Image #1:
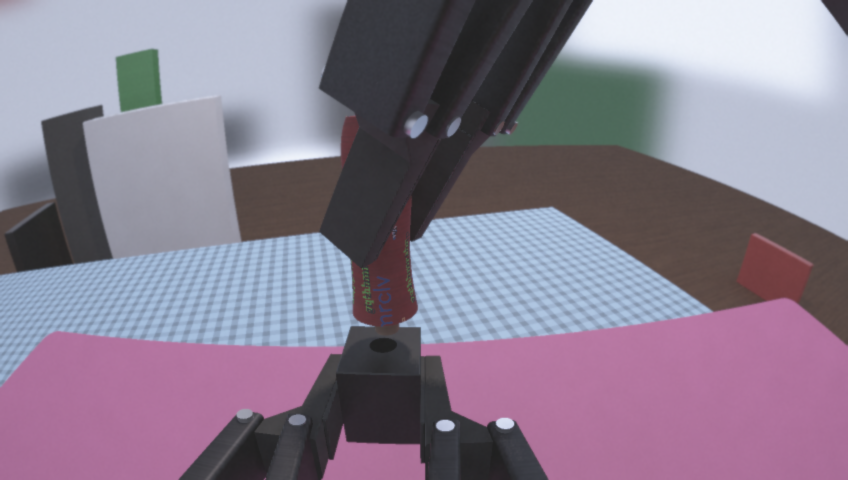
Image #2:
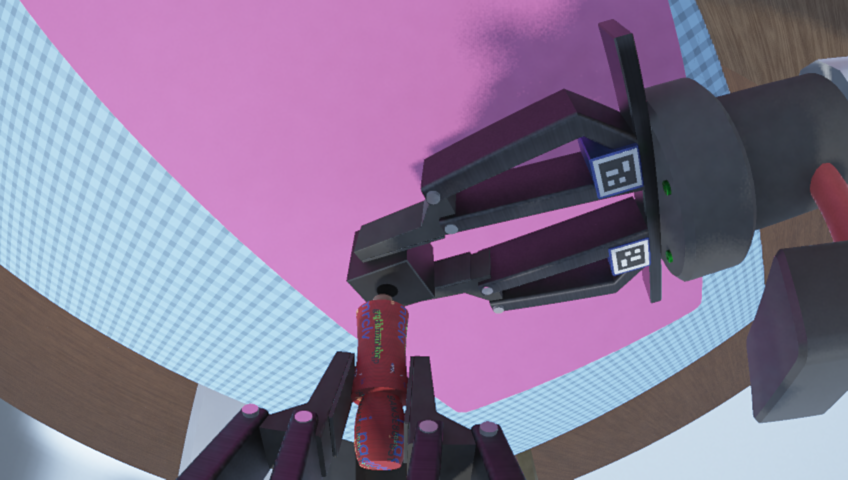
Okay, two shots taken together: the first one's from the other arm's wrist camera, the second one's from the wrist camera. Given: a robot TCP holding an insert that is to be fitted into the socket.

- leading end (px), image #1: (387, 329)
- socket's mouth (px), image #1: (383, 345)
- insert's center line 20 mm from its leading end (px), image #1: (381, 271)
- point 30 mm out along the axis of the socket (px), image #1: (379, 258)
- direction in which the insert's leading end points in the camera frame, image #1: [0.05, 0.94, 0.33]
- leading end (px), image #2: (382, 300)
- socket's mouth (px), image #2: (387, 290)
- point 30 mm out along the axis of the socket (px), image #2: (382, 354)
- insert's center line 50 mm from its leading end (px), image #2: (380, 420)
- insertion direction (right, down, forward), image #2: [0.00, -0.68, 0.73]
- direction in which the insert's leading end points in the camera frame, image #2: [-0.04, -0.70, 0.71]
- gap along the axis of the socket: 5.6 mm
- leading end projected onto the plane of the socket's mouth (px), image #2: (383, 289)
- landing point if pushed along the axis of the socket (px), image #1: (388, 343)
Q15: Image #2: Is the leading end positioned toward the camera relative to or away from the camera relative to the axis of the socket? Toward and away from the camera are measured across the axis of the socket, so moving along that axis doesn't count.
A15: toward
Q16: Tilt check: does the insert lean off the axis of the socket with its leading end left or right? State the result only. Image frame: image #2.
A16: left
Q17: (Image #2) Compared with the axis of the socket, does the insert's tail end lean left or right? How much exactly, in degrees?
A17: right, 2°
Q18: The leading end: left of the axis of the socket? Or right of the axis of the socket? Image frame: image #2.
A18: left
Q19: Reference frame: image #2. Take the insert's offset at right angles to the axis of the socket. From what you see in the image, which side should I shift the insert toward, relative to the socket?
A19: The right
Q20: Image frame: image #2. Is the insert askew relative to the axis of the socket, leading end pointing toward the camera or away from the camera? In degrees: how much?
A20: toward, 2°
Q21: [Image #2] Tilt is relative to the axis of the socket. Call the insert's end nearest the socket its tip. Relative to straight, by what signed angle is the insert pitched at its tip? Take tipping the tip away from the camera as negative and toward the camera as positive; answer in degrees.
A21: +2°
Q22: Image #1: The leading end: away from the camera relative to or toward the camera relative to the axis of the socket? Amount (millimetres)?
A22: away, 0.6 mm
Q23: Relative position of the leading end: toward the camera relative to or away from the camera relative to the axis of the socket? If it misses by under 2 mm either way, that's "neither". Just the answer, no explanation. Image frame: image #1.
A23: neither
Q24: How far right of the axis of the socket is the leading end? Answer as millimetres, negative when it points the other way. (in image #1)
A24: 1.6
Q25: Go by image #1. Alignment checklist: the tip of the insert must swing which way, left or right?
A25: left
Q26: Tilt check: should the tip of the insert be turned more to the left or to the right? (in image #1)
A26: left
